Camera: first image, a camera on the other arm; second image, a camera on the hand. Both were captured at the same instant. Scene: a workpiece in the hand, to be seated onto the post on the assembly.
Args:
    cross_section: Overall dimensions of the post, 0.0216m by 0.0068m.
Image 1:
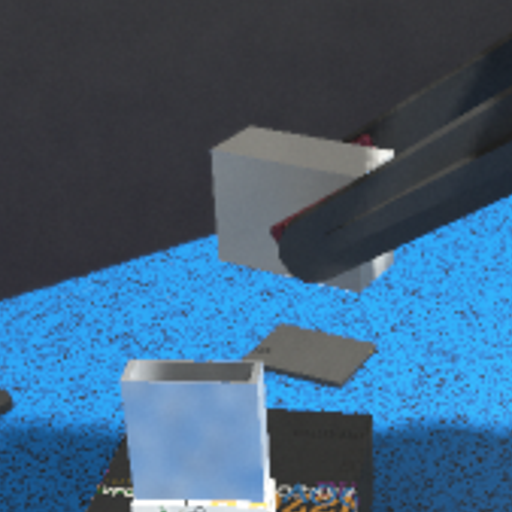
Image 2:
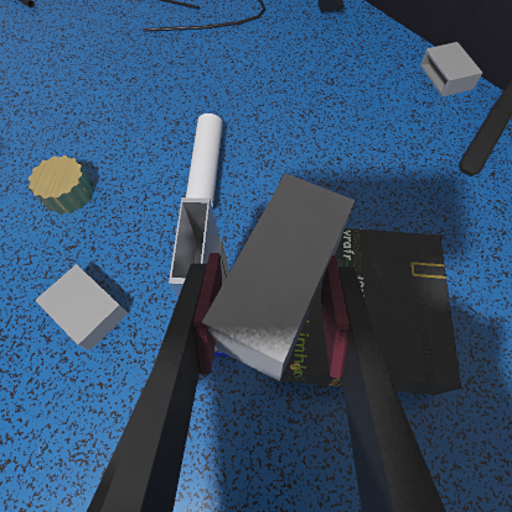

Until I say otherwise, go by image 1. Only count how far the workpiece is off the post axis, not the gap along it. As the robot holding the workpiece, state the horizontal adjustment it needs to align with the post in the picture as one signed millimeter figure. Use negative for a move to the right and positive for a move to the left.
+19.4 mm
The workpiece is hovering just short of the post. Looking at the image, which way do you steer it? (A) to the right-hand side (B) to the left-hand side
B
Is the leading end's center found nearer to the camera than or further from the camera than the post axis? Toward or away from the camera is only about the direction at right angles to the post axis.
further
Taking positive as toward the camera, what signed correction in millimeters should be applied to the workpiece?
+17.4 mm
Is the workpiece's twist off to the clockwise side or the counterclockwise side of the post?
clockwise
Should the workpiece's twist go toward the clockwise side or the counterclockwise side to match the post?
counterclockwise
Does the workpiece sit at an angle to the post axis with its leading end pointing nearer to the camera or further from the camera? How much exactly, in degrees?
0°
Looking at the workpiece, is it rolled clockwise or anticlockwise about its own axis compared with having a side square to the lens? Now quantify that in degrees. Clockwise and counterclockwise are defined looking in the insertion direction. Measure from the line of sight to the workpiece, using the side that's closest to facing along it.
31° clockwise
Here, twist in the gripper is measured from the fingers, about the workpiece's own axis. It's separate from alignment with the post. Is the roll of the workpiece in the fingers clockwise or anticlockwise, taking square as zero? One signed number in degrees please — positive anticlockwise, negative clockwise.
-24
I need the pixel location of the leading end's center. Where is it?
(305,263)
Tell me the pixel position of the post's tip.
(192,371)
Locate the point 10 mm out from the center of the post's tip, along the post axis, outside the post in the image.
(186,314)
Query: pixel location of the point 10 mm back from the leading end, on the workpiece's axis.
(303,207)
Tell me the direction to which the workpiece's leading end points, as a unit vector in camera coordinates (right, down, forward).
[0.02, 0.87, 0.50]
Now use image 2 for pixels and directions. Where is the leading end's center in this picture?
(280,297)
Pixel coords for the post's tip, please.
(190,238)
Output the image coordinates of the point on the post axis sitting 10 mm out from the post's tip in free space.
(182,217)
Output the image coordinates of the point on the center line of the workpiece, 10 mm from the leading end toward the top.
(282,279)
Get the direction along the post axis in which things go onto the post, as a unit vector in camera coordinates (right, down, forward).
[0.00, 0.49, 0.87]
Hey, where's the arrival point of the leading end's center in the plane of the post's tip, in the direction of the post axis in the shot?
(279,311)
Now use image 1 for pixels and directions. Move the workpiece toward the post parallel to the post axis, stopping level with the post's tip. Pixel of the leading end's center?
(307,311)
